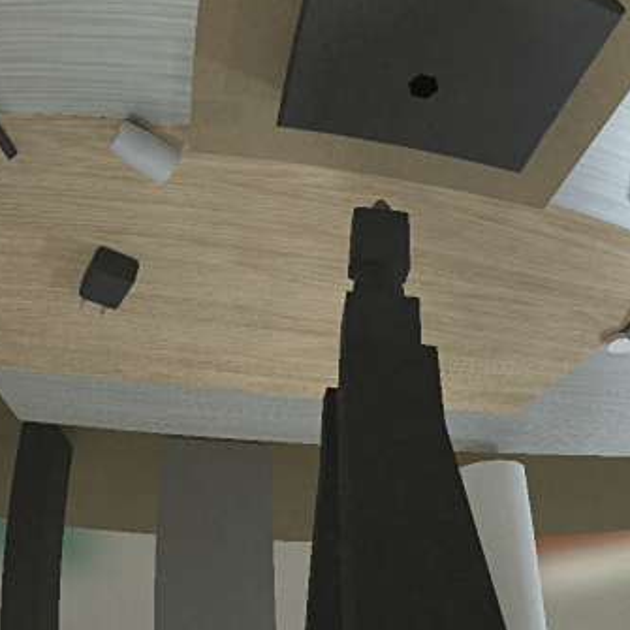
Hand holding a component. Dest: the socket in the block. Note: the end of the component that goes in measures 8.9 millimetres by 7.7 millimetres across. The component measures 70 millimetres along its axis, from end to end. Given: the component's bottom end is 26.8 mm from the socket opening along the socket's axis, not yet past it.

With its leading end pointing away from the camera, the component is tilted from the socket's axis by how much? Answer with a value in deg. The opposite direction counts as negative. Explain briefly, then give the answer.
If it were straight, the component would be seen about 45° from end-on
It's seen about 44° from end-on
Its back end leans 45 - 44 = 1° toward the camera, so its leading end points away from the camera
Answer: 1

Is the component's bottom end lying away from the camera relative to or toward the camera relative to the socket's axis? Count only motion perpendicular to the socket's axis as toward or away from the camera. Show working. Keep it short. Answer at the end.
Leading end at [380, 202], socket at [423, 86]
Gap along the axis ≈ 26.8 mm
Pushed straight in, it lands at [378, 148]
Its miss has a component of 57.8 px away from the camera
Scale that way ≈ 2.44 px/mm
Offset = 57.8 / 2.44 = 23.7 mm
Answer: away

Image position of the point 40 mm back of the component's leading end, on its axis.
[378, 309]

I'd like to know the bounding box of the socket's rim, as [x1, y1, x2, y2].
[408, 74, 438, 98]

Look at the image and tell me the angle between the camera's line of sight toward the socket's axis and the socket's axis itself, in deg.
33°
